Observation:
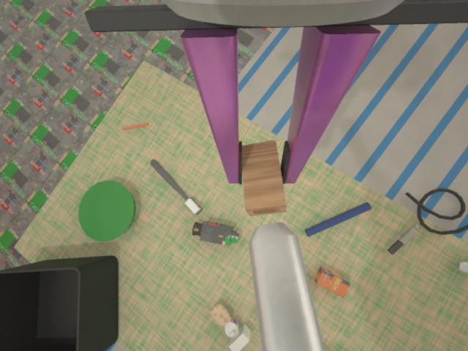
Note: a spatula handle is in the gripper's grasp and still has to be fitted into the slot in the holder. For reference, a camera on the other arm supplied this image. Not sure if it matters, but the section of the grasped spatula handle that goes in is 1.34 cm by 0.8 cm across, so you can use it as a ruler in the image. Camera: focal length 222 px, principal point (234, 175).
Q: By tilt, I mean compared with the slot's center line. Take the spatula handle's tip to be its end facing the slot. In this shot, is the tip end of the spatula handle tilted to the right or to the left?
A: It's tilted to the left.
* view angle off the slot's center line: 75°
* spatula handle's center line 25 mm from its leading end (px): (290, 334)
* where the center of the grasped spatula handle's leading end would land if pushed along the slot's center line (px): (262, 167)
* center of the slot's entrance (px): (266, 210)
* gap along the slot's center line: 18.4 mm
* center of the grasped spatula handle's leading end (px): (269, 226)

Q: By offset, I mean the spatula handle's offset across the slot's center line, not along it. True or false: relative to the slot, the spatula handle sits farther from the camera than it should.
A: False

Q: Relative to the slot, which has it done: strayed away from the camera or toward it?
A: toward
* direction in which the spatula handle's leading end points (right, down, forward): [-0.10, -0.87, 0.48]
